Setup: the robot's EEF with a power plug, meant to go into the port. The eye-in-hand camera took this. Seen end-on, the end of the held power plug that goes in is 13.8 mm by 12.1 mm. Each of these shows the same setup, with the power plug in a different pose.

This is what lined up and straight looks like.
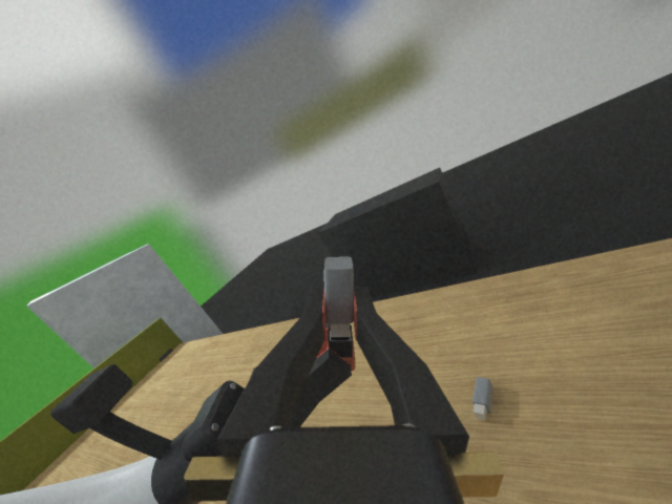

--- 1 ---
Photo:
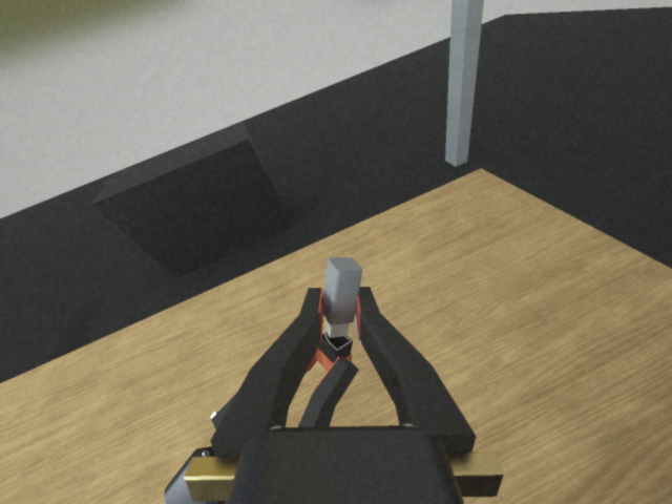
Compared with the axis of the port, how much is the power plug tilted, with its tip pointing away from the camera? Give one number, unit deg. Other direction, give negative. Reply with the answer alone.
-7.4
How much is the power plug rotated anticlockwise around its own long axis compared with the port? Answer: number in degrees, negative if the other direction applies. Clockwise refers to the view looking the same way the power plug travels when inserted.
-23.4
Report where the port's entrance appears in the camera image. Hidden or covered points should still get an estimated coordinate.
[336, 338]
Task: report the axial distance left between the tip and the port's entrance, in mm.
12 mm

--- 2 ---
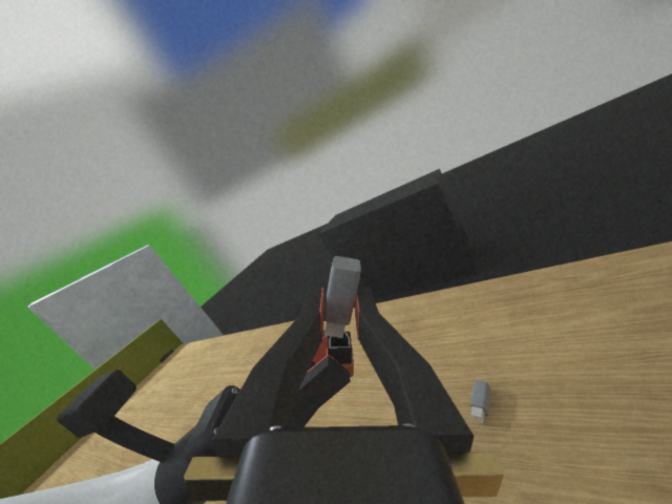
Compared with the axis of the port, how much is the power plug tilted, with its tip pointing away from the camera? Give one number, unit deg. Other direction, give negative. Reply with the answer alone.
0.5
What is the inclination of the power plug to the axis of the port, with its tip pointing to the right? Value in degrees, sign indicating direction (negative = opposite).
-10.5
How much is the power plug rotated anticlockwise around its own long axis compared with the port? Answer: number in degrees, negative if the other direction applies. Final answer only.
-3.7
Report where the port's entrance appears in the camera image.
[339, 339]
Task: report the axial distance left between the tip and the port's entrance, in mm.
10 mm

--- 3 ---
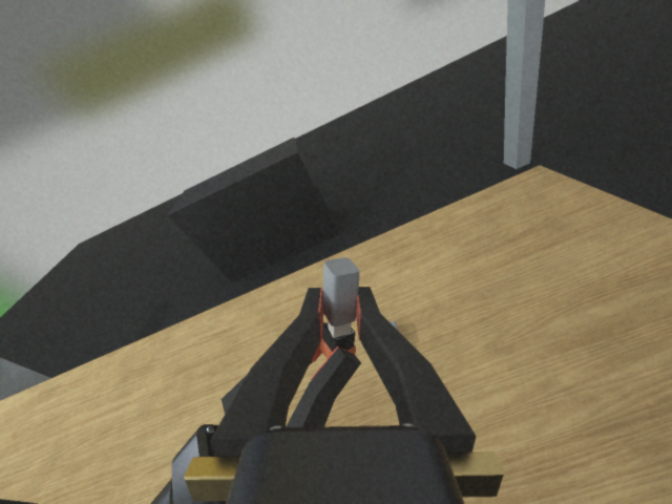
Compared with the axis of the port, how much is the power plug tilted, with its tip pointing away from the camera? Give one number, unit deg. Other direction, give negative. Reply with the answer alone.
0.0
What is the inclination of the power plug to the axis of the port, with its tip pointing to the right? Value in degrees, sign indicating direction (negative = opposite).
0.0
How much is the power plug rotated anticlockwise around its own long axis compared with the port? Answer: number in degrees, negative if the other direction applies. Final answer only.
-9.1
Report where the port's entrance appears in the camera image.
[339, 328]
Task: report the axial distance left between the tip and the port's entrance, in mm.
1 mm

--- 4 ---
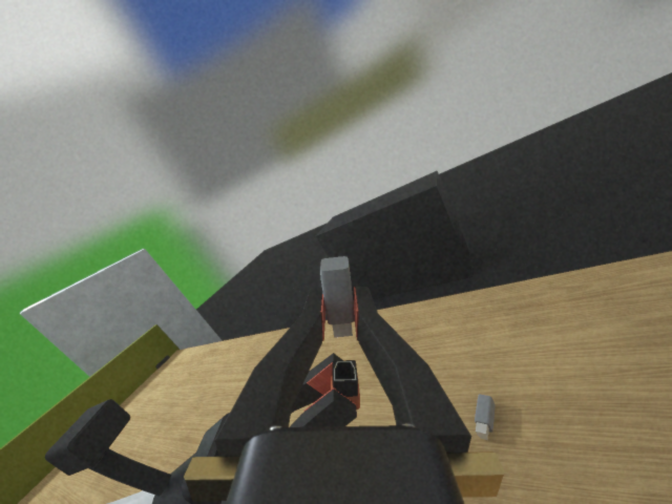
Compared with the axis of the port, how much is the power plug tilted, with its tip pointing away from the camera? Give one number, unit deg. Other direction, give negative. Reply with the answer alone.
0.7
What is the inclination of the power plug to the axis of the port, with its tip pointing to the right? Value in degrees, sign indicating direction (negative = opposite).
5.3
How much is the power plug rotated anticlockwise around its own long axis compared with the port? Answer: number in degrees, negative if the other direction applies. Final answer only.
-0.7
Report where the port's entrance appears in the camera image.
[344, 370]
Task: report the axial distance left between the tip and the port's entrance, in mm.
22 mm

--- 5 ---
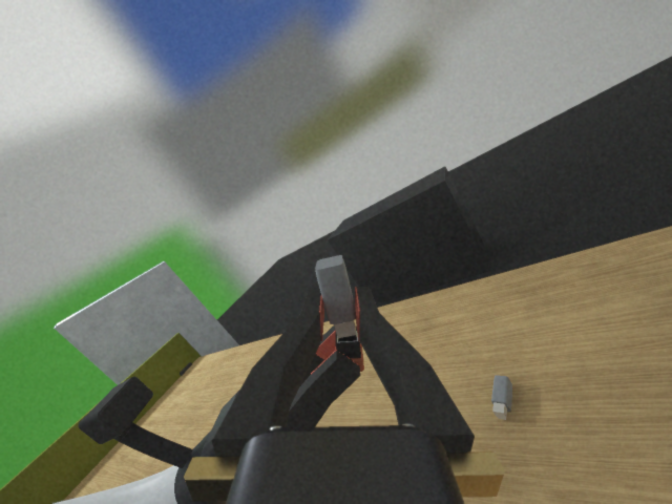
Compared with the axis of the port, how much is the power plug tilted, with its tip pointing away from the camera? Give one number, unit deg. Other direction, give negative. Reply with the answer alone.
-2.9
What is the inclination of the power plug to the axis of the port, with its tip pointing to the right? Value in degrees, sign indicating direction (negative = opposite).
7.6
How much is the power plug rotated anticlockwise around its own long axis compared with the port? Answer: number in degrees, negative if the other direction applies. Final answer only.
0.9
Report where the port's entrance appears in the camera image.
[347, 334]
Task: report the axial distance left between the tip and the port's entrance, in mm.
6 mm

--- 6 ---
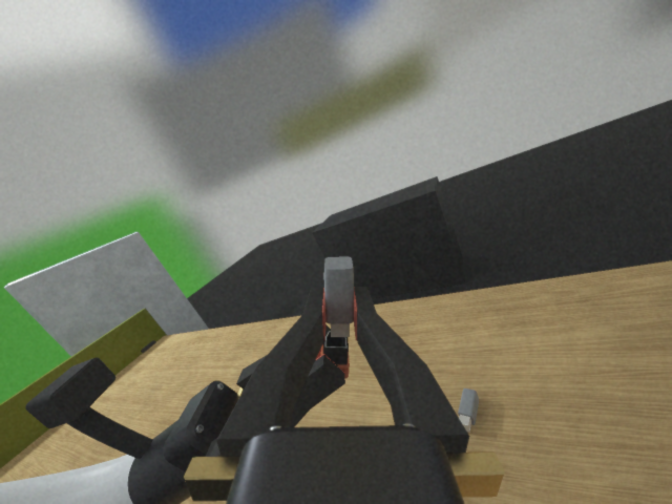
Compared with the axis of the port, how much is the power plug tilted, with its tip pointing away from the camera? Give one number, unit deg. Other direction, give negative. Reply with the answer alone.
0.4
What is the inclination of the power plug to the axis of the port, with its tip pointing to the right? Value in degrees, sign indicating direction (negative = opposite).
4.2
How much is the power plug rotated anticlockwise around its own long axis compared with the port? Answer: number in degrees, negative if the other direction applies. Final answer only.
0.2
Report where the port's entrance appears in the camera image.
[335, 339]
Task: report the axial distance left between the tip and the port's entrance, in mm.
4 mm

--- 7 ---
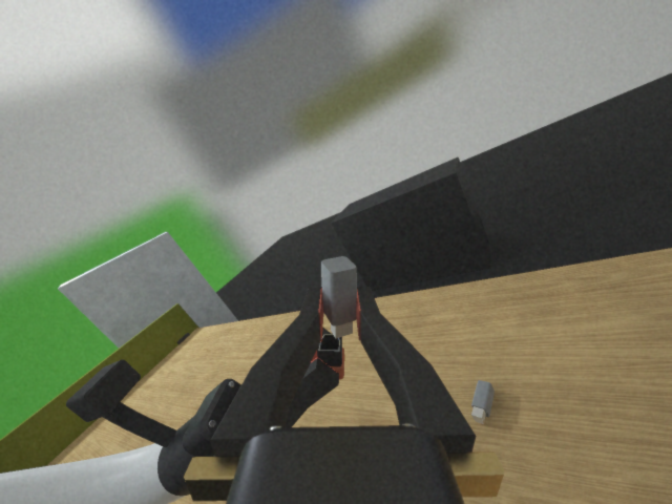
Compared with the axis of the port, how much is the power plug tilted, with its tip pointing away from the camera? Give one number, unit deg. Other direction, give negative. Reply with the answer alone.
0.0
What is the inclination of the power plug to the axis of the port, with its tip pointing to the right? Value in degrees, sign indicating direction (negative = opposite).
0.0
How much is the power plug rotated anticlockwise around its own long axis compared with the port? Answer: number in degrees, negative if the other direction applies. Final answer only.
25.8
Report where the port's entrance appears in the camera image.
[330, 342]
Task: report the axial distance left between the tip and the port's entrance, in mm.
10 mm
